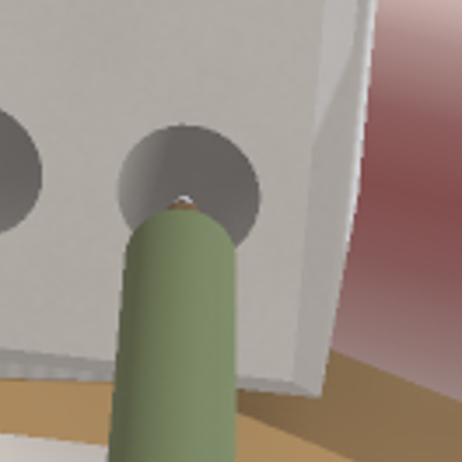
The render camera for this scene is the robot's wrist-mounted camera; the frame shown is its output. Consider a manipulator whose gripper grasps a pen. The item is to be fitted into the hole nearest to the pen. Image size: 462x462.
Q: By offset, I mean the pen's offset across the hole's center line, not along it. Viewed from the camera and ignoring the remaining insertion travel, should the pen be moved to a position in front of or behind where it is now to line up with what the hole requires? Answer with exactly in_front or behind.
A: behind
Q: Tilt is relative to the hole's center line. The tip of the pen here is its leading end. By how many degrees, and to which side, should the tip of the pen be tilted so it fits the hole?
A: 6° to the right
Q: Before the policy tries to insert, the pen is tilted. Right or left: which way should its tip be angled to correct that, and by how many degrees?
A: Right, 6 degrees
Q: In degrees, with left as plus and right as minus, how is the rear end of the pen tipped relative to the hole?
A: -6°
